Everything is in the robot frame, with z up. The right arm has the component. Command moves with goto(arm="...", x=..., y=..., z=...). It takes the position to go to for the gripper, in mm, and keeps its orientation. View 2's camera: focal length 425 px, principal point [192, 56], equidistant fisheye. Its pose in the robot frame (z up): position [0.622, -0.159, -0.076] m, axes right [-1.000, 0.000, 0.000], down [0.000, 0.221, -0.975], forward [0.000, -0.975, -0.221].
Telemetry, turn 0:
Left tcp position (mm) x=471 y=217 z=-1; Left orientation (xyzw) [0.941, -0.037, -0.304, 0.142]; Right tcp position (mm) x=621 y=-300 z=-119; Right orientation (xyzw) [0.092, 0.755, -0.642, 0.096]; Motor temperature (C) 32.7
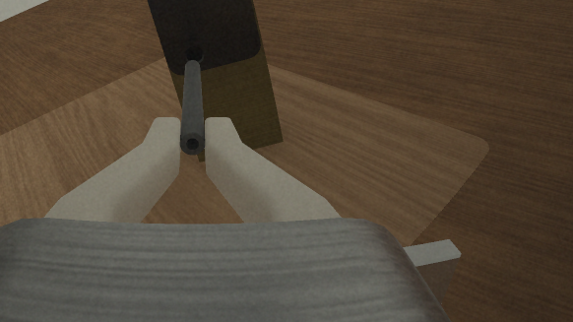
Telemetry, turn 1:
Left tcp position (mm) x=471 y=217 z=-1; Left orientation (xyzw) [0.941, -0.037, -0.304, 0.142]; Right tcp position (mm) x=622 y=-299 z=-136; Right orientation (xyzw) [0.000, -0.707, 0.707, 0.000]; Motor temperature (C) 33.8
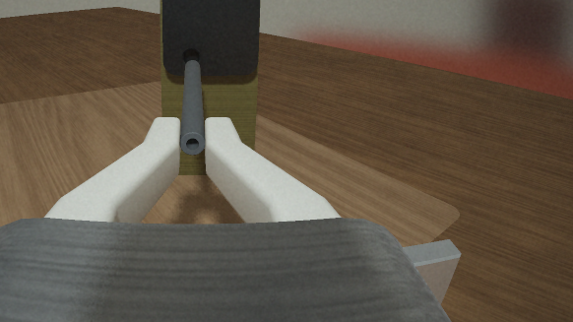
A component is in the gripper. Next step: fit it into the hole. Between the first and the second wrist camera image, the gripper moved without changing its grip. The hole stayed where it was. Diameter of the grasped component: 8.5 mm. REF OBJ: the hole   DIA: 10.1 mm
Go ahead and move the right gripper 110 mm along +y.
goto(arm="right", x=622, y=-189, z=-136)
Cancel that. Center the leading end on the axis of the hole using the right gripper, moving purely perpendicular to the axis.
goto(arm="right", x=623, y=-299, z=-136)
